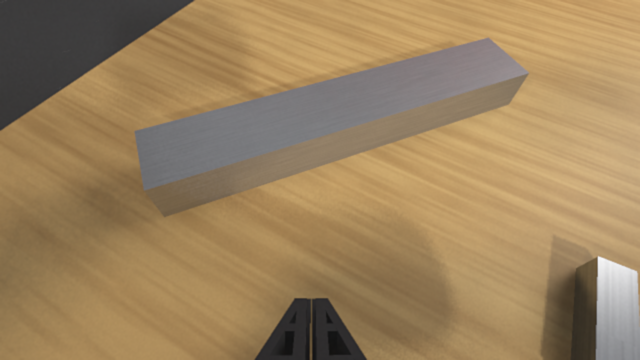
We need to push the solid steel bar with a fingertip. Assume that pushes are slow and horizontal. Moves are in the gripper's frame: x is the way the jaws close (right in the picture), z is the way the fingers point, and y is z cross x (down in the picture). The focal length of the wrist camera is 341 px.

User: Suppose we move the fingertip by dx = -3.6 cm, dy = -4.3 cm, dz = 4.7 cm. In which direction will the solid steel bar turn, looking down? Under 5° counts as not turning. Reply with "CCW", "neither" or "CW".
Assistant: CW
